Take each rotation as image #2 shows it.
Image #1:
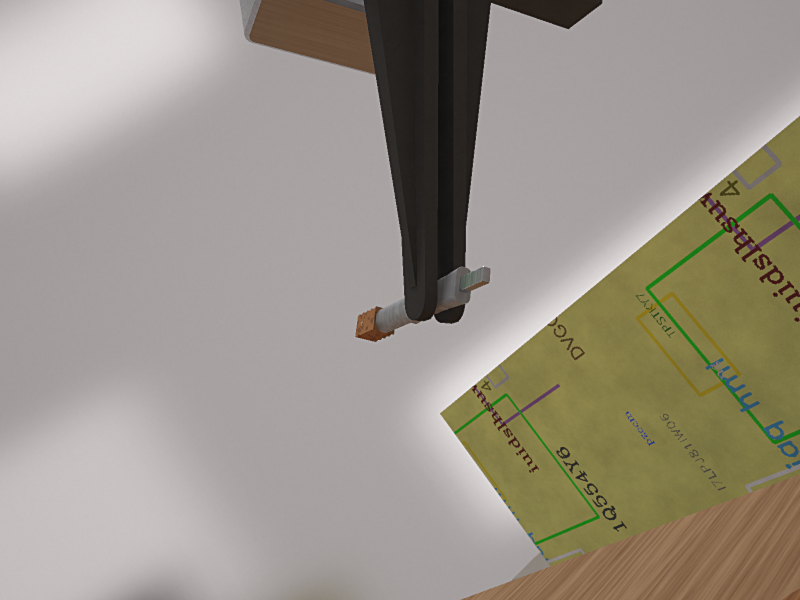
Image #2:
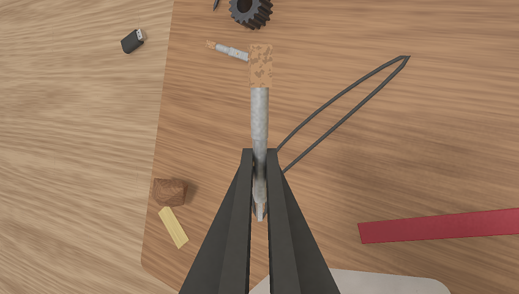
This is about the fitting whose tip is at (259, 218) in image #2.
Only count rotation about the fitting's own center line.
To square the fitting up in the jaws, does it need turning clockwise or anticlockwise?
Clockwise
